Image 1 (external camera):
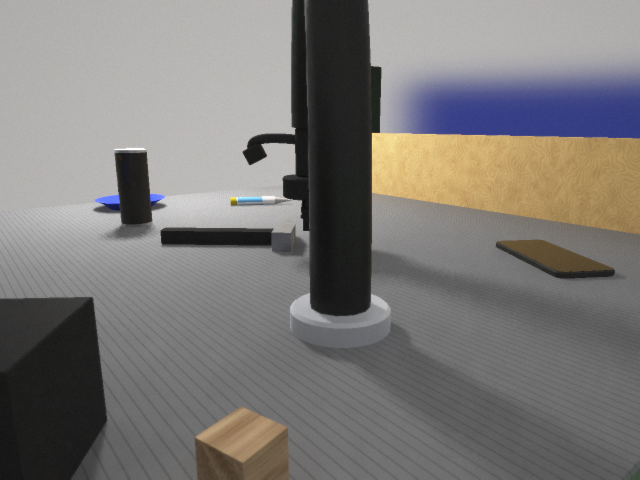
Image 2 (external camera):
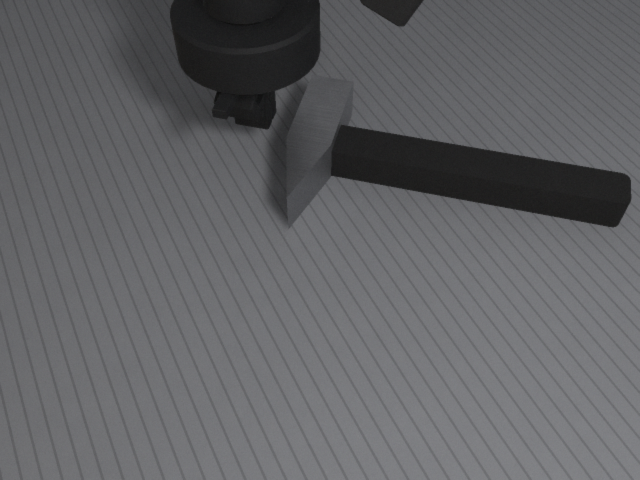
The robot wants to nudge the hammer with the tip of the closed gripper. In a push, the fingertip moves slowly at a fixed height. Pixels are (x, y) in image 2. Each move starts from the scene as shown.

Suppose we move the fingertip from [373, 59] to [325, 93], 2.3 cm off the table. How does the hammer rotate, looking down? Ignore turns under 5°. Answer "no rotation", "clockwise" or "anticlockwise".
anticlockwise

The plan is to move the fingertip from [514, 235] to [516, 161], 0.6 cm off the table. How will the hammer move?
It slides, and turns counterclockwise by about 25° (seen from above).

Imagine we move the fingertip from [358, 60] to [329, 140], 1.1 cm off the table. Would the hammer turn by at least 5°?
No.

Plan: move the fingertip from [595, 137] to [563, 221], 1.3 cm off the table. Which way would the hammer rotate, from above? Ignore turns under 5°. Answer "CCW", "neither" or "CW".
CW

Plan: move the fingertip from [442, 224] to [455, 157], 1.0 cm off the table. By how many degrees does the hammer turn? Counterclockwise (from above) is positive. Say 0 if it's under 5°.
27

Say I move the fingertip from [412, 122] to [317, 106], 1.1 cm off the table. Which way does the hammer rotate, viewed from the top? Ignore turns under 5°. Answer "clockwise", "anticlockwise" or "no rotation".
anticlockwise

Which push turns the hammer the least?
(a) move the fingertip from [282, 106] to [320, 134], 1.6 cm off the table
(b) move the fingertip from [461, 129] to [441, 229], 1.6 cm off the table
(a)

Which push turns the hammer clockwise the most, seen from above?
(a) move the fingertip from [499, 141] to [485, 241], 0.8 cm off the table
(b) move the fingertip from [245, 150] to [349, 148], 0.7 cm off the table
(a)

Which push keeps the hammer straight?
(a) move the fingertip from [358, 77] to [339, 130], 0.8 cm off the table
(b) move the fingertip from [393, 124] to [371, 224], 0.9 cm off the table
(a)
